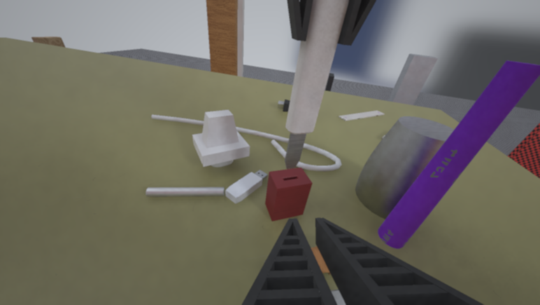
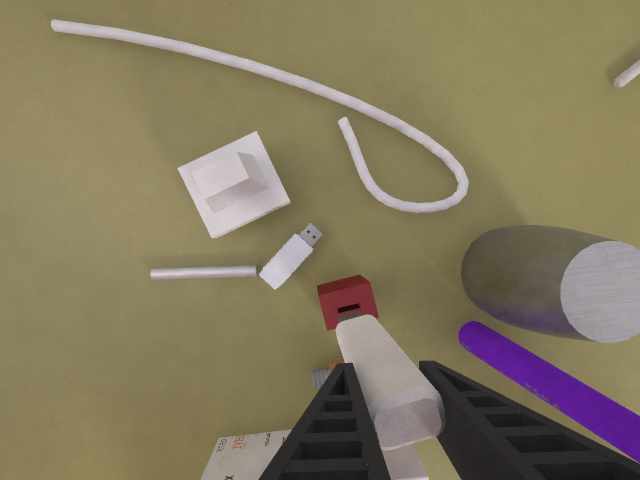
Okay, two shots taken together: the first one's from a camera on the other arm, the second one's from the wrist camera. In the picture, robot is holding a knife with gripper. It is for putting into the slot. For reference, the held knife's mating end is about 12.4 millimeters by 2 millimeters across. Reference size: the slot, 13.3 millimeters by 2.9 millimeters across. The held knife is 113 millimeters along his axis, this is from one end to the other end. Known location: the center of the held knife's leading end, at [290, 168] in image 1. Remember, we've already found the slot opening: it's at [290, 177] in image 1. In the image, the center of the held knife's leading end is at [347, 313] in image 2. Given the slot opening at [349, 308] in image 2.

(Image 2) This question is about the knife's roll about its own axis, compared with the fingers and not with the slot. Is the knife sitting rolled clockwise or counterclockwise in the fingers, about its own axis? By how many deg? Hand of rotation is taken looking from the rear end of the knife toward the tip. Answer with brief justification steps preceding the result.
Across its tip, its midline runs from [341, 315] to [353, 311]
Square in the fingers, that would run from [341, 313] to [354, 313]
So it's rolled about 14° counterclockwise
=> Counterclockwise, 14 degrees
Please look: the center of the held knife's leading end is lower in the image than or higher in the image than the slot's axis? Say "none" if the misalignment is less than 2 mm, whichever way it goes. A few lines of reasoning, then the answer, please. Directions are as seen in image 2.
Tip at [347, 313], slot at [349, 308]
Gap along the axis ≈ 11.0 mm
Pushed straight in, it lands at [345, 309]
Its miss has a component of 0.9 px toward the bottom of the picture
Scale that way ≈ 1.7 px/mm
Offset = 0.9 / 1.7 = 0.5 mm
=> none
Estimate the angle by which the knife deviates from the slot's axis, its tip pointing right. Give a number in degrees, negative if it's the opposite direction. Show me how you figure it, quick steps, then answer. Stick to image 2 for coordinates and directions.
Tip at [347, 313]
50 mm back along its center line: [362, 340]
If it were straight, that would be at [360, 340]
The difference has a component of 1.9 px right
At about 2.42 px/mm, that's 1.9 / 2.42 = 0.8 mm
Its rear end leans asin(0.8 / 50) = 1° that way, so its tip points left
=> -1
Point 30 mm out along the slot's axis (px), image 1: [297, 148]
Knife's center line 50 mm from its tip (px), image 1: [303, 110]
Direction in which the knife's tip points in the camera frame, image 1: [-0.11, 0.82, 0.56]
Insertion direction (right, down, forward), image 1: [-0.10, 0.83, 0.56]
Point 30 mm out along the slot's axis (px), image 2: [355, 320]
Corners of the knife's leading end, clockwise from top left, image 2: [341, 314], [353, 310], [354, 312], [341, 316]
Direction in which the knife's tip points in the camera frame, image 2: [-0.05, -0.02, 1.00]
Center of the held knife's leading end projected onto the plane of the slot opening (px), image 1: [288, 178]
